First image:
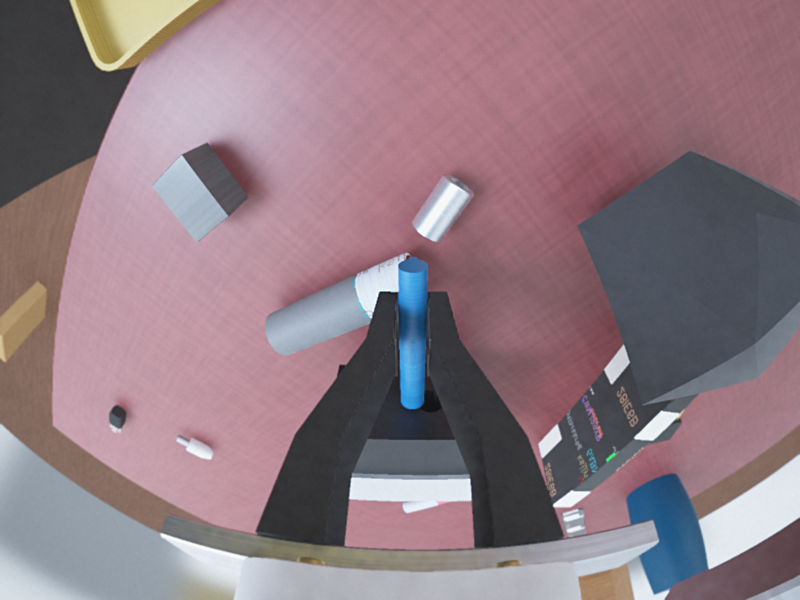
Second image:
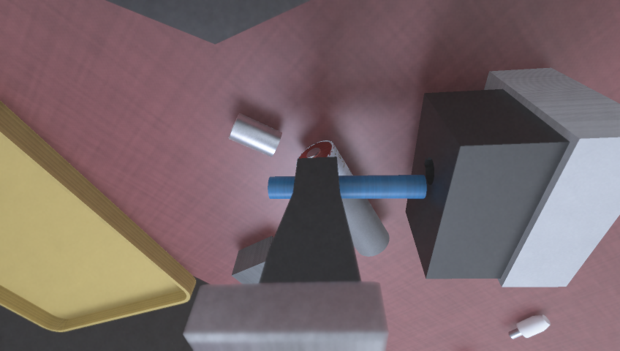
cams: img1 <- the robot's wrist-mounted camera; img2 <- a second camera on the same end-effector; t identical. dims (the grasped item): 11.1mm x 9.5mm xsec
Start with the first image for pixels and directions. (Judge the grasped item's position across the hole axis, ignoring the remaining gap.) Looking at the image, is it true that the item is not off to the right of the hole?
Yes

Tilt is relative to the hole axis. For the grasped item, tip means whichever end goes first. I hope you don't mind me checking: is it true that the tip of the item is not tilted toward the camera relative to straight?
No

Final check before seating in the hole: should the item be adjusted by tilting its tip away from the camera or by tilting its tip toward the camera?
It should be adjusted by tilting its tip 2.3° away from the camera.

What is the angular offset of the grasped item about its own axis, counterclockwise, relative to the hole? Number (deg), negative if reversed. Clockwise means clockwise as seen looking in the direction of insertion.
0.0
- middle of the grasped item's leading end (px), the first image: (412, 400)
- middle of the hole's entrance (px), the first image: (430, 402)
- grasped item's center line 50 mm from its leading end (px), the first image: (412, 299)
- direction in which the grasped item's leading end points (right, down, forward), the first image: [0.01, 0.83, 0.55]
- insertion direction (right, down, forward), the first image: [0.01, 0.81, 0.59]
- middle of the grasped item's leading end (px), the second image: (423, 186)
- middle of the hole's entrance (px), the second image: (429, 171)
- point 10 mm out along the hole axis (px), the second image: (403, 171)
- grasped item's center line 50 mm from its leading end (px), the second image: (300, 187)
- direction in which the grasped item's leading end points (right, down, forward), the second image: [0.99, -0.01, -0.11]
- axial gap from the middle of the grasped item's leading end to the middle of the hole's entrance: 1.3 mm
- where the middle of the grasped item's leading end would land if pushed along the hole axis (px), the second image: (426, 186)
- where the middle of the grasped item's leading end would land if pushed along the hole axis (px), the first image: (412, 402)

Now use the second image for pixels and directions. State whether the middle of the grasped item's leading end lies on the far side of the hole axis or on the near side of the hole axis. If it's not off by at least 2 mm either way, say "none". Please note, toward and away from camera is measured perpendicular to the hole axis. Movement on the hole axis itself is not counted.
far side
